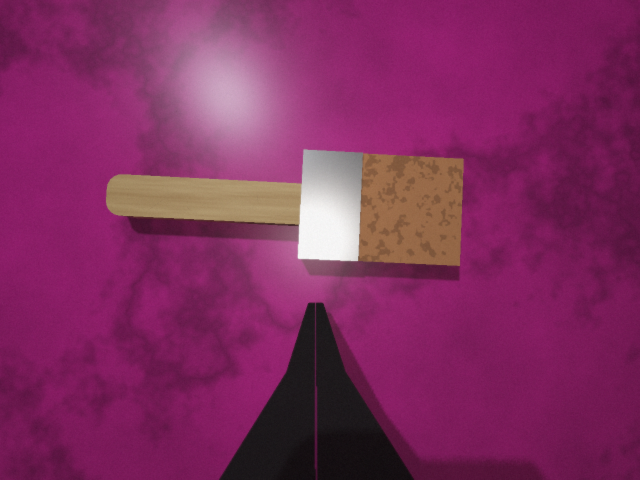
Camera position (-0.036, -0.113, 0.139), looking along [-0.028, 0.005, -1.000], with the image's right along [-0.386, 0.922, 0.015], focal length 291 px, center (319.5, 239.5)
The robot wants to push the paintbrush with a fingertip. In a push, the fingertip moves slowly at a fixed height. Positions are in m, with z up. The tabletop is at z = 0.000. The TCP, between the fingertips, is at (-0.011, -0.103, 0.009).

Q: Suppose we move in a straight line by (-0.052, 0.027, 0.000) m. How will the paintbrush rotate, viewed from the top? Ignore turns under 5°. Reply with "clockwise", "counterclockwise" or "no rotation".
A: counterclockwise

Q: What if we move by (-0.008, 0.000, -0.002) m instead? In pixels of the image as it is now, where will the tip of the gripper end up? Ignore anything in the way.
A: (322, 288)

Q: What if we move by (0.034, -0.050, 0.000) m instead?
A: (181, 333)

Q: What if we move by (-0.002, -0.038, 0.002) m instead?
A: (238, 269)
